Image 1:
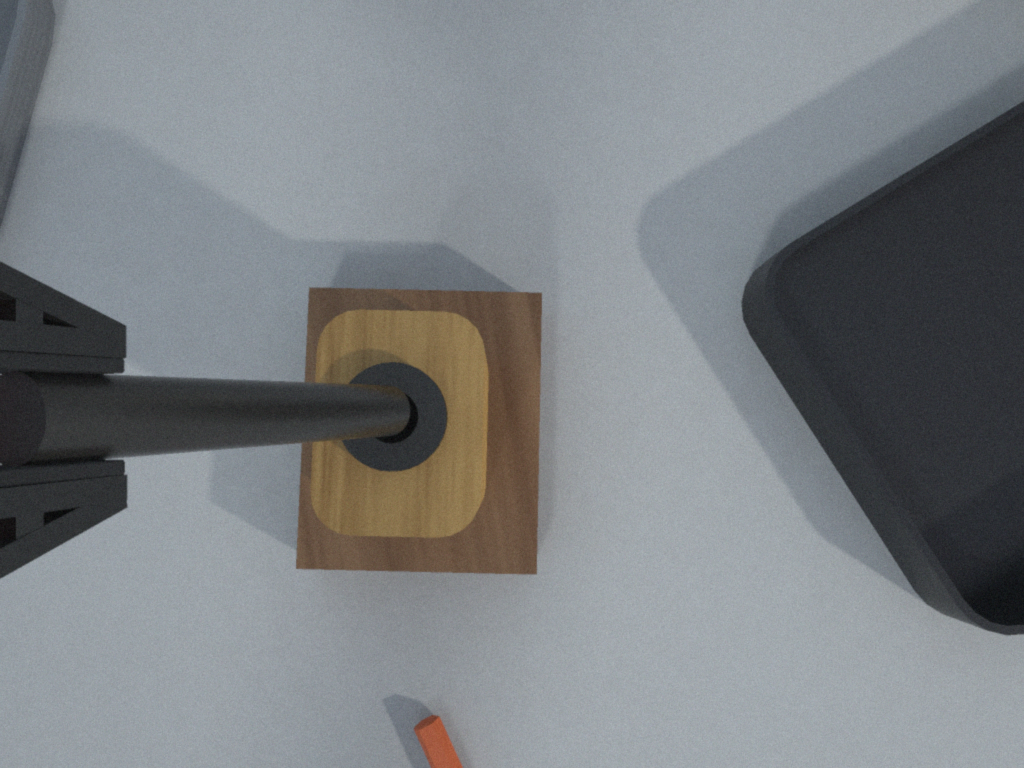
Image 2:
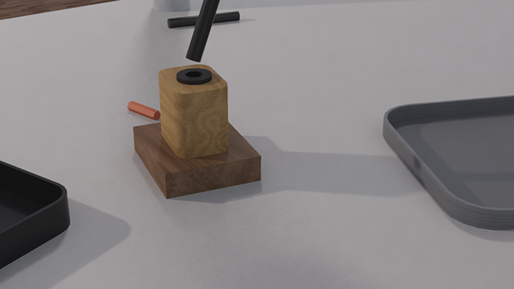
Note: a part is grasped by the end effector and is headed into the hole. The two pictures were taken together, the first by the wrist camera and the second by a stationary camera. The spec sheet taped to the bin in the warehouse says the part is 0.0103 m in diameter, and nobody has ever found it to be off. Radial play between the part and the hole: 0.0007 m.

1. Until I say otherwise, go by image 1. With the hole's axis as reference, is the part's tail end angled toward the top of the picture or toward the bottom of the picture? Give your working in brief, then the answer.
Tip at (387, 410)
50 mm back along its center line: (206, 414)
If it were straight, that would be at (332, 390)
The difference has a component of 21.9 px toward the bottom of the picture
At about 7.14 px/mm, that's 21.9 / 7.14 = 3.1 mm
Its tail end leans asin(3.1 / 50) = 4° that way, so its tip points toward the top of the picture
=> Down
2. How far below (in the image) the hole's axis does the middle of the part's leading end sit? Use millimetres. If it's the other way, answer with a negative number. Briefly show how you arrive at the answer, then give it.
Tip at (387, 410), hole at (391, 416)
Gap along the axis ≈ 10.6 mm
Pushed straight in, it lands at (395, 413)
Its miss has a component of 3.2 px toward the top of the picture
Scale that way ≈ 4.61 px/mm
Offset = 3.2 / 4.61 = 0.7 mm
=> -0.7
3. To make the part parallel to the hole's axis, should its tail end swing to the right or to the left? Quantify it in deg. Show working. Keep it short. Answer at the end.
Tip at (387, 410)
50 mm back along its center line: (206, 414)
If it were straight, that would be at (332, 390)
The difference has a component of 133.2 px to the left
At about 7.15 px/mm, that's 133.2 / 7.15 = 18.6 mm
Its tail end leans asin(18.6 / 50) = 22° that way, so its tip points to the right
=> Right, 22 deg
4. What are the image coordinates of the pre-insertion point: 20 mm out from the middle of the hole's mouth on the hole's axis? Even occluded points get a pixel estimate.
(376, 411)
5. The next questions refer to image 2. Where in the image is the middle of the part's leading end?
(192, 59)
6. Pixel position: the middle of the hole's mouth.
(194, 74)
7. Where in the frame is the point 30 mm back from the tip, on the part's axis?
(206, 16)
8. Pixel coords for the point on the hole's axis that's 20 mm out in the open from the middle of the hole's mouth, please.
(193, 45)
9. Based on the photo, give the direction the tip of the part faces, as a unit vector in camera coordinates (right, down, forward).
[-0.32, 0.92, 0.21]
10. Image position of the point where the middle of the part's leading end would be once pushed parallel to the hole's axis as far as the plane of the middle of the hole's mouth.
(193, 74)
